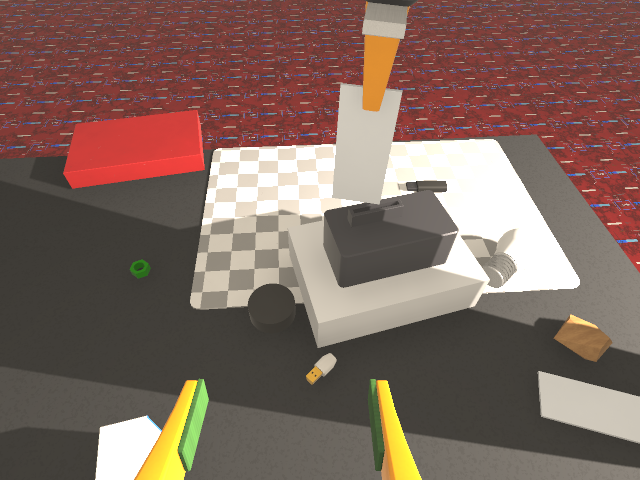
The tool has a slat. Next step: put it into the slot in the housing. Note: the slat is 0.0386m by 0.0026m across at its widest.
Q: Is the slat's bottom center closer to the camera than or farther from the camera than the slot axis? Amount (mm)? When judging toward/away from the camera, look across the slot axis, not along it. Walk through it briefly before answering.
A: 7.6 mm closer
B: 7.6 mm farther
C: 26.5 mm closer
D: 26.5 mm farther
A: Bottom at (355, 200), slot at (376, 206)
Gap along the axis ≈ 12.0 mm
Pushed straight in, it lands at (354, 210)
Its miss has a component of 6.5 px closer to the camera
Scale that way ≈ 0.85 px/mm
Offset = 6.5 / 0.85 = 7.6 mm
Final answer: A

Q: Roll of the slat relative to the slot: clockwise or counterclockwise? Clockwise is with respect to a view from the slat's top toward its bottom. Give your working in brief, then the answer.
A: Across its bottom, its midline runs from (332, 196) to (379, 203)
Matched to the slot, that would run from (333, 204) to (378, 196)
So it's rolled about 26° clockwise
Final answer: Clockwise

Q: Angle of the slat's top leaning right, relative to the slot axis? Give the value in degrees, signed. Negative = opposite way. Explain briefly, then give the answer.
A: Bottom at (355, 200)
50 mm back along its center line: (362, 150)
If it were straight, that would be at (361, 149)
The difference has a component of 1.3 px right
At about 1.4 px/mm, that's 1.3 / 1.4 = 0.9 mm
Its top leans asin(0.9 / 50) = 1° that way, so its bottom points left
Final answer: +1

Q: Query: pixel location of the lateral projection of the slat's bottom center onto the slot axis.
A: (378, 196)
